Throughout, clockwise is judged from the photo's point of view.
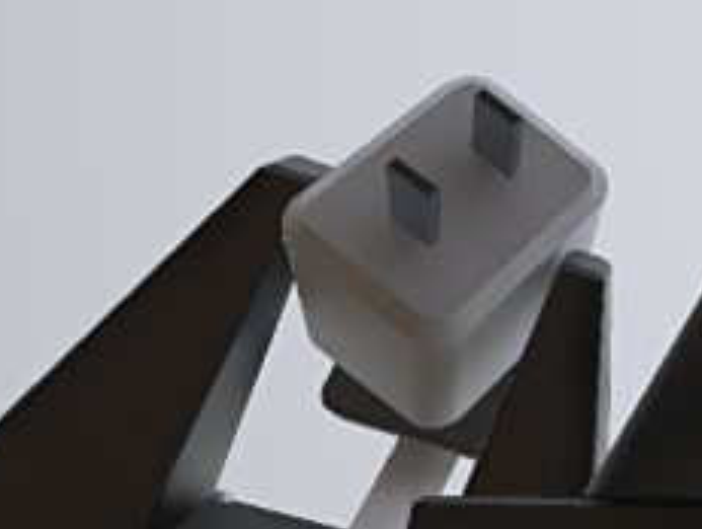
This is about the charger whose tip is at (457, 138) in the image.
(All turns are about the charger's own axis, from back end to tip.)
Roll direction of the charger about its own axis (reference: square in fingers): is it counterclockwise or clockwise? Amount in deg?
21° clockwise
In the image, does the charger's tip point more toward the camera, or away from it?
toward
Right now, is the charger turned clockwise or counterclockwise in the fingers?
clockwise
